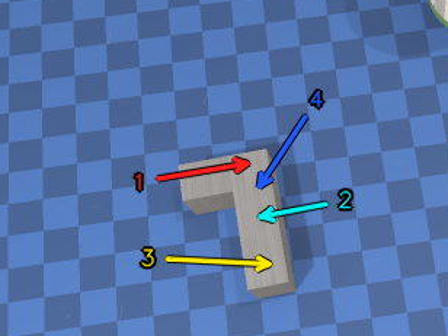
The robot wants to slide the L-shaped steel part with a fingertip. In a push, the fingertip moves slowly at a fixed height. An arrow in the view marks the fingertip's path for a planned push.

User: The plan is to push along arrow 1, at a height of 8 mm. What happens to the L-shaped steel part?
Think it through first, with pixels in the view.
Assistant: The push goes from [158, 178] to [247, 163].
In the view, it goes mostly right.
The center of mass is at [248, 213].
The push's line passes above the center of mass.
Pushing right, above the center of mass, turns it clockwise.
Answer: It slides, and turns clockwise by about 30° (seen from above).
